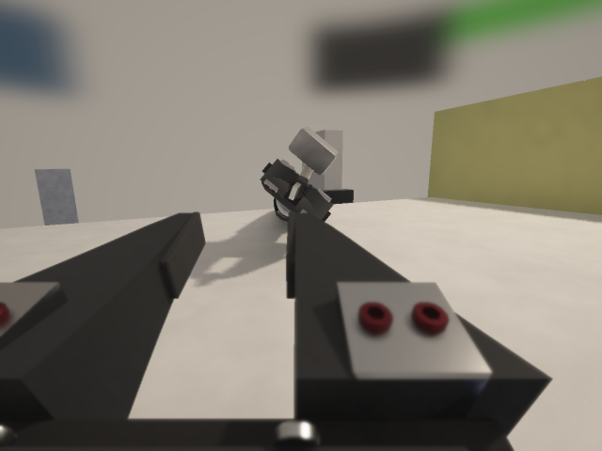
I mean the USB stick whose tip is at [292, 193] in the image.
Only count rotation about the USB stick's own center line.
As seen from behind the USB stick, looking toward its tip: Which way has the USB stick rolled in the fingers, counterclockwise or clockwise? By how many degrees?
16° clockwise
